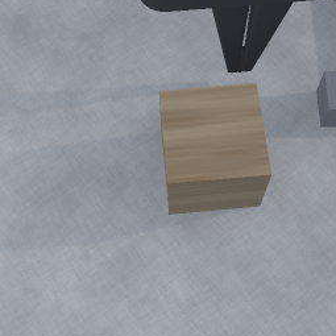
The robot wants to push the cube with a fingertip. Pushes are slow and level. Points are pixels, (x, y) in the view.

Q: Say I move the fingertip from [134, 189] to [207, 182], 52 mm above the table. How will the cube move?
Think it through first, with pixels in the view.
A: In the view, it goes mostly right.
The center of mass is at [211, 150]. Projected to the push's height, it's at [212, 138].
The push's line passes below the center of mass.
Pushing right, below the center of mass, turns it counterclockwise.
Answer: It slides, and turns counterclockwise by about 35° (seen from above).
